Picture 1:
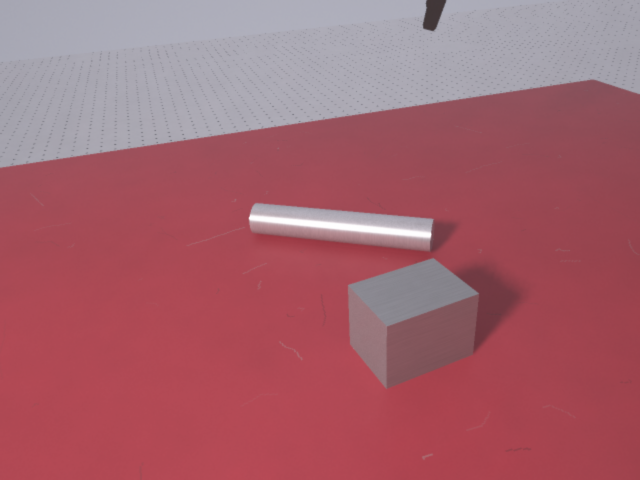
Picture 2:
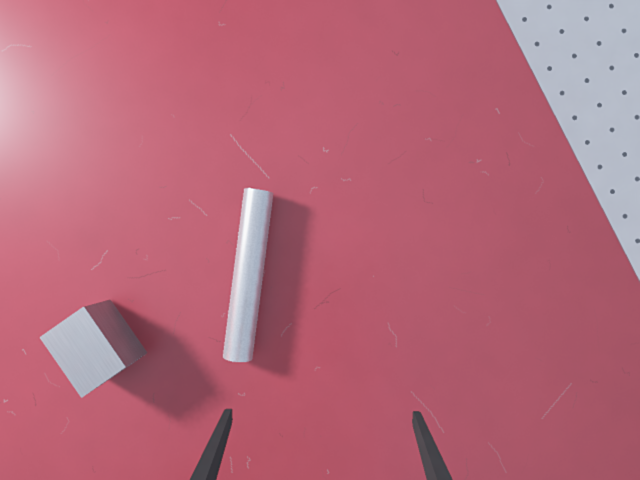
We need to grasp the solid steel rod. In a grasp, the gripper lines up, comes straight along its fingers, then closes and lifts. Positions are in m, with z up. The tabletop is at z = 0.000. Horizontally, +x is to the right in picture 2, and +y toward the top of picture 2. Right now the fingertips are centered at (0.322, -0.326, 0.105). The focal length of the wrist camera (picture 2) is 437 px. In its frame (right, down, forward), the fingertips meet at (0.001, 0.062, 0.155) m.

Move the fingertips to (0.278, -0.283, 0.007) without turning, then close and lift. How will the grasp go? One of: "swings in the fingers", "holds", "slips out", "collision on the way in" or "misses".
holds
